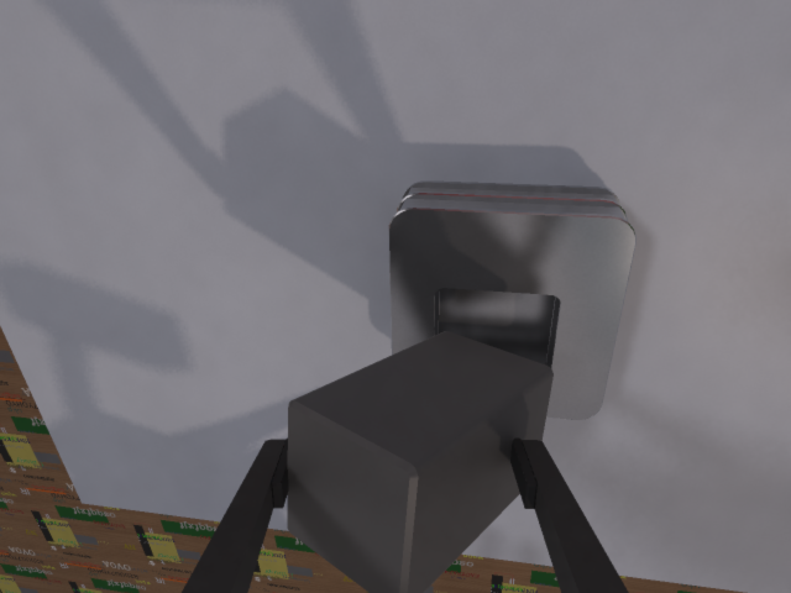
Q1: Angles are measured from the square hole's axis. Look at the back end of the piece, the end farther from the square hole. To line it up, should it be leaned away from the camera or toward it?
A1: Away

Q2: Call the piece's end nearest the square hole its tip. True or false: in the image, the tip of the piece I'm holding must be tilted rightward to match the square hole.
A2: False

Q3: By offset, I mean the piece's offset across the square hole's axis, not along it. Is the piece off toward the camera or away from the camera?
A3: away from the camera

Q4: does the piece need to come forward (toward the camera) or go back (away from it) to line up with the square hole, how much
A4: forward, 8.0 mm
